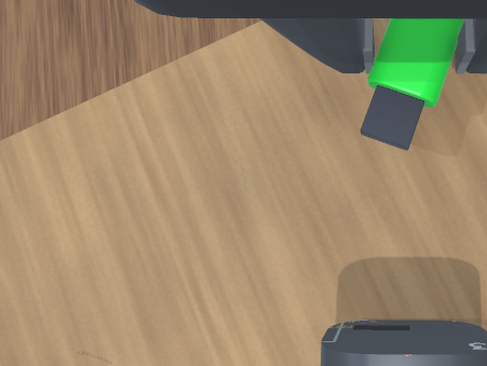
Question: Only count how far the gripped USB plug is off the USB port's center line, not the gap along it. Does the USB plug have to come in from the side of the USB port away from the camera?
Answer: No
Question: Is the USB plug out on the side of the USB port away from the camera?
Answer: No
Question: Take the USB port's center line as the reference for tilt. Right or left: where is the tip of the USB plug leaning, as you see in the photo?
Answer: left
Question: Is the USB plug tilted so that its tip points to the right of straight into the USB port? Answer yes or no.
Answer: no
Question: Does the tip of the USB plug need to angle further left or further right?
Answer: Further right
